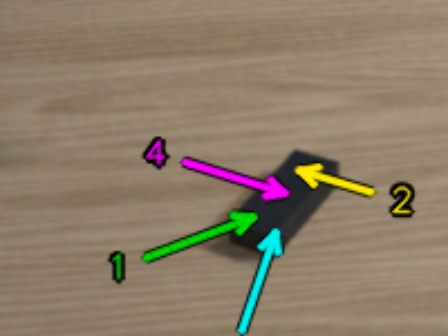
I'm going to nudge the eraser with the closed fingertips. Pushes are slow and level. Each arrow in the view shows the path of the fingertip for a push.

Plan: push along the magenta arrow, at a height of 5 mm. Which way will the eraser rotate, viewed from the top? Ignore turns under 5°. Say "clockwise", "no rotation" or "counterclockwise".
clockwise
